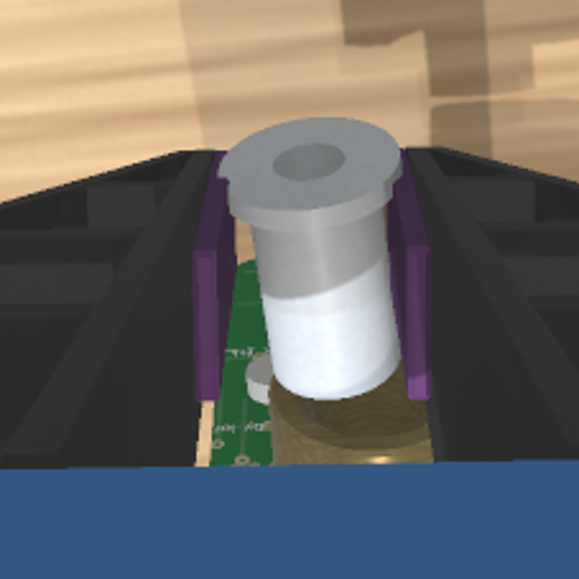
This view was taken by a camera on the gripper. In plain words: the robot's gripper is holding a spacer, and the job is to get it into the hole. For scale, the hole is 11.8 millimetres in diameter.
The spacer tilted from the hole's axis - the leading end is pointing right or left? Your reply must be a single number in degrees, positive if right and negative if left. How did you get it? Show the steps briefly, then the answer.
Leading end at x=336, y=358
20 mm back along its center line: x=309, y=163
If it were straight, that would be at x=325, y=162
The difference has a component of 16.1 px left
At about 11.94 px/mm, that's 16.1 / 11.94 = 1.3 mm
Its tail end leans asin(1.3 / 20) = 4° that way, so its leading end points right
So: 4
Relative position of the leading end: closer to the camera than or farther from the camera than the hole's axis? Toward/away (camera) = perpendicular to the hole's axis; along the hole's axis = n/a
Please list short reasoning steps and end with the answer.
Leading end at x=336, y=358, hole at x=373, y=384
Gap along the axis ≈ 1.7 mm
Pushed straight in, it lands at x=337, y=374
Its miss has a component of 11.8 px farther from the camera
Scale that way ≈ 6.99 px/mm
Offset = 11.8 / 6.99 = 1.7 mm
So: Farther
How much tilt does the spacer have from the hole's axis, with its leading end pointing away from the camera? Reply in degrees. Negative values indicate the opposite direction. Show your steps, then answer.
Leading end at x=336, y=358
20 mm back along its center line: x=309, y=163
If it were straight, that would be at x=325, y=162
The difference has a component of 0.2 px closer to the camera
At about 5.98 px/mm, that's 0.2 / 5.98 = 0.0 mm
Its tail end leans asin(0.0 / 20) = 0° that way
So: 0
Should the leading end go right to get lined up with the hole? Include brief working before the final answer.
Leading end at x=336, y=358, hole at x=373, y=384
Gap along the axis ≈ 1.7 mm
Pushed straight in, it lands at x=337, y=374
Its miss has a component of 35.3 px left
Scale that way ≈ 11.29 px/mm
Offset = 35.3 / 11.29 = 3.1 mm
So: Yes
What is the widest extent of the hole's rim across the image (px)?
133 px
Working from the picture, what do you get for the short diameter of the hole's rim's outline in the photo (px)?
83 px
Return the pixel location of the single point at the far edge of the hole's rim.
x=370, y=344
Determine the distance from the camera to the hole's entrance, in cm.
15.1 cm
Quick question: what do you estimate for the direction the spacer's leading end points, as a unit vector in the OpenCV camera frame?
[0.12, 0.90, 0.41]
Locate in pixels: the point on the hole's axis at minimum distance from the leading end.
x=372, y=368
